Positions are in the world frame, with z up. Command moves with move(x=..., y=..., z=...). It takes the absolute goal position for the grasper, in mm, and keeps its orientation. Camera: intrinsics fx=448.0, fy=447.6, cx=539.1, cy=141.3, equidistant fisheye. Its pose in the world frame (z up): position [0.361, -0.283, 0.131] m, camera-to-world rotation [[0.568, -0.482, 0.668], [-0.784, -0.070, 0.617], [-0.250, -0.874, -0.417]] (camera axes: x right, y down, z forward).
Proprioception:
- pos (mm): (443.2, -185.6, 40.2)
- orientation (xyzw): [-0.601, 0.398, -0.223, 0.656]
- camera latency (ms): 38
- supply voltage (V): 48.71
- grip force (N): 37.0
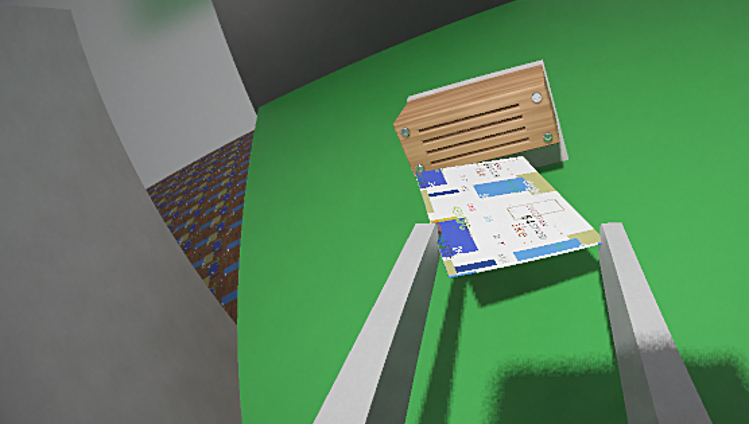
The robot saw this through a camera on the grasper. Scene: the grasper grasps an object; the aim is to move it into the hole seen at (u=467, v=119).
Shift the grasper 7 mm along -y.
move(x=443.2, y=-192.6, z=40.2)
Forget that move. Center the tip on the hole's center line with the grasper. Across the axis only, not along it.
move(x=444.2, y=-186.8, z=56.4)
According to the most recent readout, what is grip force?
37.0 N
